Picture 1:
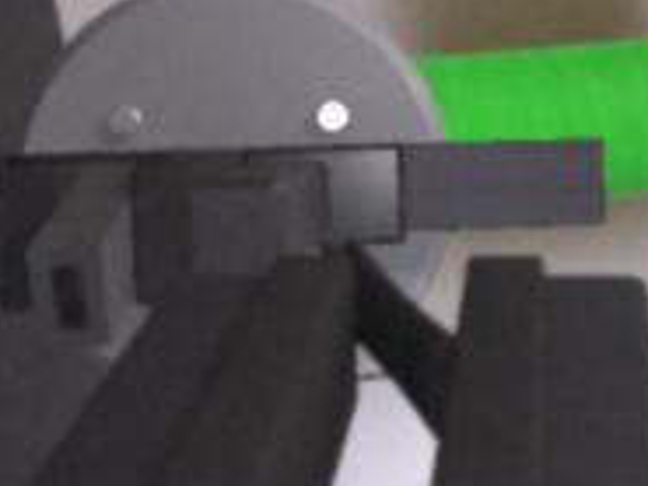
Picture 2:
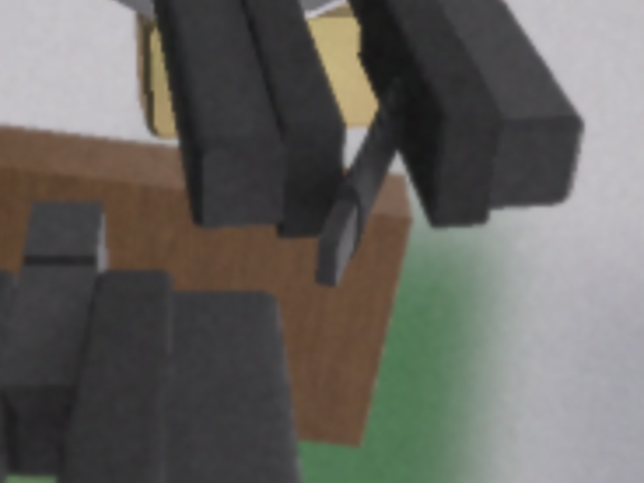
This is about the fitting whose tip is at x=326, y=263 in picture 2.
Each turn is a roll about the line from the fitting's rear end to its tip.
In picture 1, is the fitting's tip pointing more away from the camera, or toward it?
Away

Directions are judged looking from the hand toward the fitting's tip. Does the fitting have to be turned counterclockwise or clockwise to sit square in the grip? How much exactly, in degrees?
0°
